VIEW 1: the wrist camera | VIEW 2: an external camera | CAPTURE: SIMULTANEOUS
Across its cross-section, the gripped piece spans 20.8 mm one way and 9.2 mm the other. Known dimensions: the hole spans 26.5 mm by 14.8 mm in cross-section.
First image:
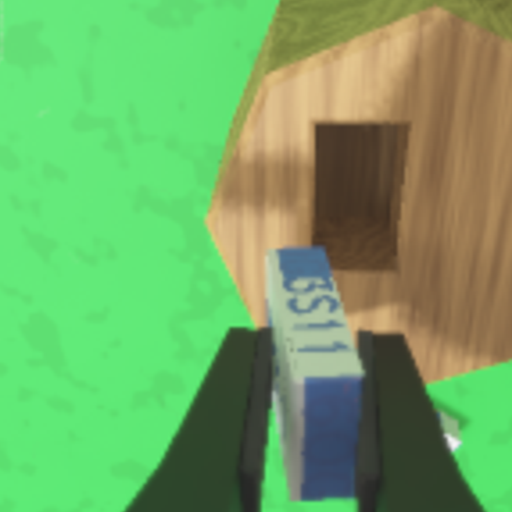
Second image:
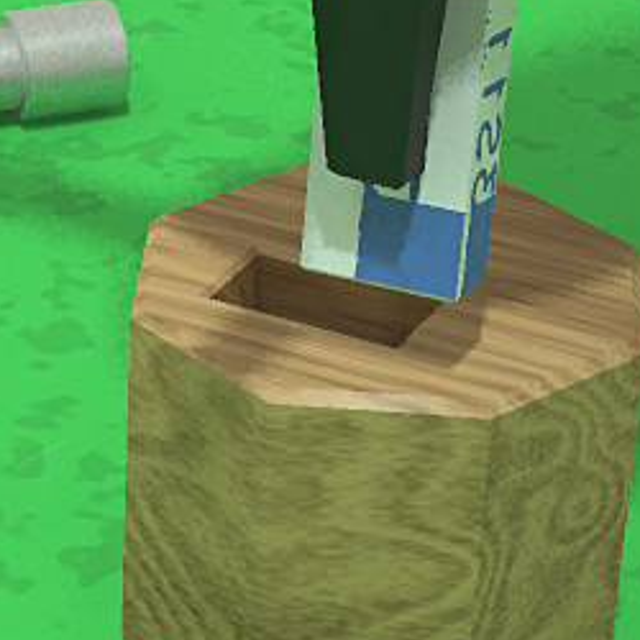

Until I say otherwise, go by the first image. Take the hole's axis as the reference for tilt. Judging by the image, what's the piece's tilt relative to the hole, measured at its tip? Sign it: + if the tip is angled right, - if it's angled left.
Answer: -9°
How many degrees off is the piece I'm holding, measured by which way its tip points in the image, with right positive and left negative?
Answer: -9°
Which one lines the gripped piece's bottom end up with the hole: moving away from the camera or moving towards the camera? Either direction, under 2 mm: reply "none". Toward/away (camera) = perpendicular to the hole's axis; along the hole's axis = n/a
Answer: Towards
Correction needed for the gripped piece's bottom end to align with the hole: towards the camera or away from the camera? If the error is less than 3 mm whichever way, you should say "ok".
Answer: Towards
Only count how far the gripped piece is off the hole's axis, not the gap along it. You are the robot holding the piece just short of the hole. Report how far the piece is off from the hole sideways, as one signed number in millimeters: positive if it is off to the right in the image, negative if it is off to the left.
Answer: -10 mm
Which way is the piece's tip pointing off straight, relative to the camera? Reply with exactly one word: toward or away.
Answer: away
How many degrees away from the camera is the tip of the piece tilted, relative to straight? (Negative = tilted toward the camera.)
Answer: 2°
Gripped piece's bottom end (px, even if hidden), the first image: [293, 303]
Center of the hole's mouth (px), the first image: [357, 203]
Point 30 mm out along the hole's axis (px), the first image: [360, 292]
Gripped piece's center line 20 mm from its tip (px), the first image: [307, 366]
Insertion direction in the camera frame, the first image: [0.07, -0.63, 0.78]
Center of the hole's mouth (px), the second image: [324, 295]
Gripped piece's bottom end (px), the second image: [392, 277]
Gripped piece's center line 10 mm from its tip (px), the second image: [399, 200]
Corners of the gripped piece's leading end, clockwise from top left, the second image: [306, 269], [333, 252], [478, 284], [452, 302]
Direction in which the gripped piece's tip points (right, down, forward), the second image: [-0.03, 0.91, 0.41]
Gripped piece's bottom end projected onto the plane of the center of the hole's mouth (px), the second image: [386, 353]
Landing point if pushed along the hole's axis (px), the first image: [295, 272]
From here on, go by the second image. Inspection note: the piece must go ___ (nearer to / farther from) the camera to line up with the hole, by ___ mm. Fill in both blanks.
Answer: Farther from, 14 mm
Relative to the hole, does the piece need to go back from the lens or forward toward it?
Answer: Back from the lens, 14 mm.
